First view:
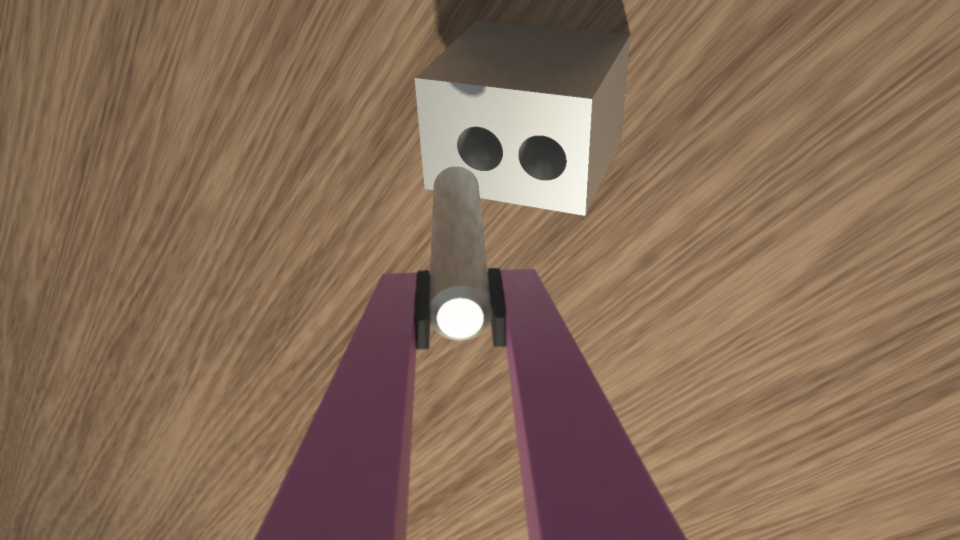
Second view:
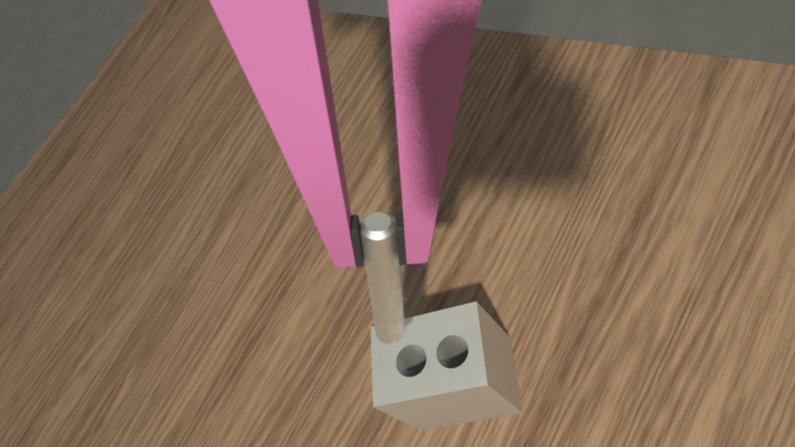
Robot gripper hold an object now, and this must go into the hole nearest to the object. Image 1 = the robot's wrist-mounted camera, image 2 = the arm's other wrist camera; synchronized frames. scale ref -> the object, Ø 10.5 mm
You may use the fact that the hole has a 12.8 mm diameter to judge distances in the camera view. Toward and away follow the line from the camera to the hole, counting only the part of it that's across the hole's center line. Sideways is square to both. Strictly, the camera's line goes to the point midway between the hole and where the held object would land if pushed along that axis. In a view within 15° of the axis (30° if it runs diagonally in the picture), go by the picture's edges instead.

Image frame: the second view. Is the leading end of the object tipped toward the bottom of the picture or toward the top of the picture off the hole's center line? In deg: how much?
22.4° down
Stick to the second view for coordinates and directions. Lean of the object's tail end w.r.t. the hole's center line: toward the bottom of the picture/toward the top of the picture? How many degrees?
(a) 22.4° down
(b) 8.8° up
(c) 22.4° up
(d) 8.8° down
c
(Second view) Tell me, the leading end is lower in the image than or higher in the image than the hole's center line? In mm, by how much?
3.9 mm higher
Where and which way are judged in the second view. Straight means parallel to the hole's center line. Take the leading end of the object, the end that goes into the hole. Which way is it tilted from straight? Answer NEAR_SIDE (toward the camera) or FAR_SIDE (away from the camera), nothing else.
FAR_SIDE
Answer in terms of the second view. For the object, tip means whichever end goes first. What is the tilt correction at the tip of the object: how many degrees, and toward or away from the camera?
11.0° toward the camera
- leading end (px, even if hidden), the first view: [456, 185]
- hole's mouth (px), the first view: [479, 149]
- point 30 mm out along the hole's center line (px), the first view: [434, 208]
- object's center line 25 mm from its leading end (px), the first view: [457, 229]
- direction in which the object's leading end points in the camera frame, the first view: [-0.04, -0.46, 0.89]
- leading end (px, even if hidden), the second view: [390, 332]
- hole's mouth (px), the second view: [411, 360]
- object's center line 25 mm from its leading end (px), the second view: [385, 292]
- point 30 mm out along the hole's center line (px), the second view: [374, 335]
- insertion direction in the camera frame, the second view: [0.43, 0.46, 0.78]
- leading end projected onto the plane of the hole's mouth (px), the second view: [417, 352]
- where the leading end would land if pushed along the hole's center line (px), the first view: [489, 141]
